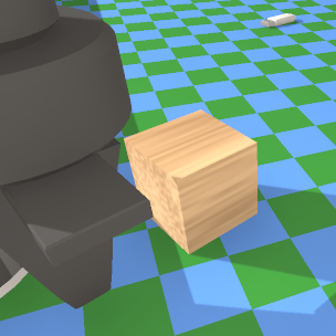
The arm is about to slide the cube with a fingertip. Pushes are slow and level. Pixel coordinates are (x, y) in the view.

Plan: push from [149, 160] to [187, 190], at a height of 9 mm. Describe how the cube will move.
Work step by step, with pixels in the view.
In the view, it goes mostly right.
The center of mass is at [195, 178]. Projected to the push's height, it's at [197, 198].
The push's line passes through the center of mass.
Pushing right, through the center of mass, slides it with almost no turn.
Answer: It slides along with almost no turn.
